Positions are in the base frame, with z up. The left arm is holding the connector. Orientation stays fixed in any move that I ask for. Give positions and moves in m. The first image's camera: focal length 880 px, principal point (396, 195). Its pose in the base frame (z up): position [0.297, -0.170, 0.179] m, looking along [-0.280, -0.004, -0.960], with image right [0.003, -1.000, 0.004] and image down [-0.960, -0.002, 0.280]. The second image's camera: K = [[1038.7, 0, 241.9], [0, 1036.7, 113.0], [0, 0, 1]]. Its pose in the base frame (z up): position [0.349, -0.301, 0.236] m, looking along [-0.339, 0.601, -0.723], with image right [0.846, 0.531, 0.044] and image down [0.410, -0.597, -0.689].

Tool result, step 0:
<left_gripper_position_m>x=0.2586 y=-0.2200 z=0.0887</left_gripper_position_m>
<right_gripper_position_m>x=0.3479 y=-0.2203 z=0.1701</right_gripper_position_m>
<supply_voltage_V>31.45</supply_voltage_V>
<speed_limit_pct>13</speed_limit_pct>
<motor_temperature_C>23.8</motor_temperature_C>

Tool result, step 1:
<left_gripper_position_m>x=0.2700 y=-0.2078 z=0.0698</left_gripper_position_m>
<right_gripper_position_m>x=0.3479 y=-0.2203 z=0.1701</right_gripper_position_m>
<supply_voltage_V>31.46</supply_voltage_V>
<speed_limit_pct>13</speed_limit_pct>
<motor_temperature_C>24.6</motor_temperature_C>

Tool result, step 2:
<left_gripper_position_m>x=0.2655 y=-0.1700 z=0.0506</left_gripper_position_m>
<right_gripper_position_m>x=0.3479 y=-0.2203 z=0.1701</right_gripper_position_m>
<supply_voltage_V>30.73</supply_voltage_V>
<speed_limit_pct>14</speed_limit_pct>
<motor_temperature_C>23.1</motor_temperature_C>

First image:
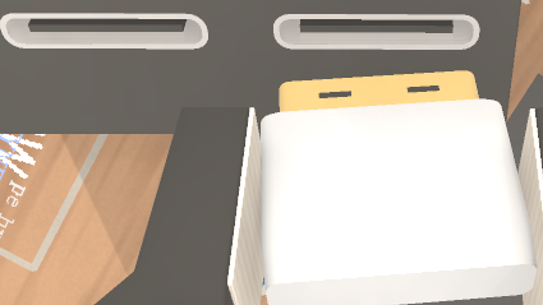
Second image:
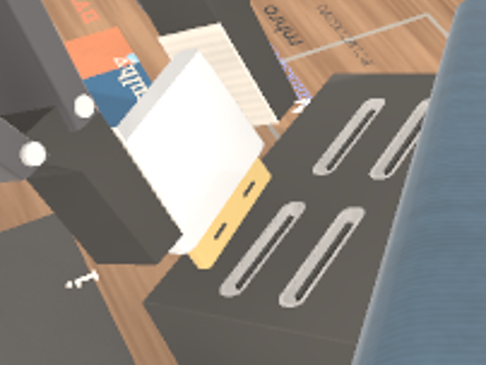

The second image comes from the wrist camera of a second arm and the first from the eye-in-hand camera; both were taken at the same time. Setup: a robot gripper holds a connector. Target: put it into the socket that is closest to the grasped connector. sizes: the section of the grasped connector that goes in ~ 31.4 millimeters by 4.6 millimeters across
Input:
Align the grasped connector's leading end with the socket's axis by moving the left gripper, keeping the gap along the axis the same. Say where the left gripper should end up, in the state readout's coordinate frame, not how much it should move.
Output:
x=0.2696 y=-0.1698 z=0.0529
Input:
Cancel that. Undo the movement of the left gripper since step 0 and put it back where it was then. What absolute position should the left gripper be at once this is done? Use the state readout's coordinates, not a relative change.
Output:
x=0.2586 y=-0.2200 z=0.0887
